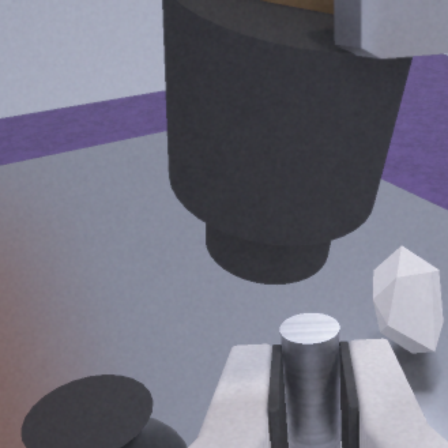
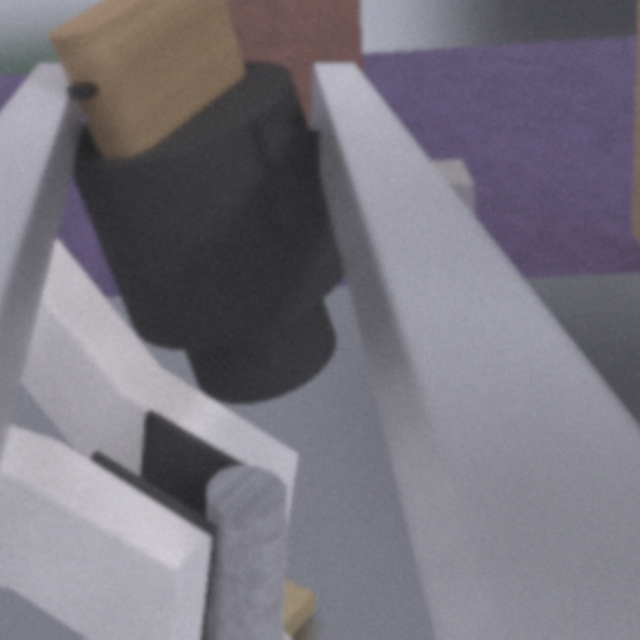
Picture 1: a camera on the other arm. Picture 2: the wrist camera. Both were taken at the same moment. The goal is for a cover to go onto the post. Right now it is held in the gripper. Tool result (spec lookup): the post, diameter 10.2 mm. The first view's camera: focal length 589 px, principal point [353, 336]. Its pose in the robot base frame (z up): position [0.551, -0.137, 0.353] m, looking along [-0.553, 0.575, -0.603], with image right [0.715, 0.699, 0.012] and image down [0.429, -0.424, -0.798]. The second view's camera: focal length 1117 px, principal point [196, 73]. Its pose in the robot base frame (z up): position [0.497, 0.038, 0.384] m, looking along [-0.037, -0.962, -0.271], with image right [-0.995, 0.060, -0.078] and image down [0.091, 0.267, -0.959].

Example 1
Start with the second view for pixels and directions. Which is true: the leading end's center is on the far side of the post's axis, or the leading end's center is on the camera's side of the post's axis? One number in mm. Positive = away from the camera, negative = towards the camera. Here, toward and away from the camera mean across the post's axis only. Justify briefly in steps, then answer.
The second view: leading end at [266, 359], post at [247, 491]
The first view: leading end at [268, 244], post at [309, 327]
Let g be the gap along the axis, d the offset away from the second view's camera, and s the offset to the right in the second view
s ≈ 2.1 mm
In the second view it looks 15.8 mm out along the axis: 0.77 g + 0.63 d - 0.01 s = 15.8
In the first view it looks 13.0 mm out along the axis: 0.86 g - 0.28 d + 0.43 s = 13.0
Solving: g = 15.9 mm, d = 5.7 mm
Answer: 5.7

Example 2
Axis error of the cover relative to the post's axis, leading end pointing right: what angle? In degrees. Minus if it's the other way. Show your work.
Leading end at [266, 359]
30 mm back along its center line: [190, 149]
If it were straight, that would be at [271, 139]
The difference has a component of 81.4 px left
At about 8.44 px/mm, that's 81.4 / 8.44 = 9.6 mm
Its tail end leans asin(9.6 / 30) = 19° that way, so its leading end points right
Answer: 19

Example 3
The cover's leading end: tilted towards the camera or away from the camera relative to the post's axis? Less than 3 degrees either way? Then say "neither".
neither
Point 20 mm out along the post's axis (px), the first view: [304, 214]
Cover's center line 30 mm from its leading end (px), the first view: [291, 42]
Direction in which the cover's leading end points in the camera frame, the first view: [-0.19, 0.67, 0.72]
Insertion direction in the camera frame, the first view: [0.00, 0.85, 0.53]
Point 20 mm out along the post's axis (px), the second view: [249, 355]
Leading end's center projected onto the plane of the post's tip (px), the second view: [264, 463]
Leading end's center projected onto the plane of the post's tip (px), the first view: [275, 333]
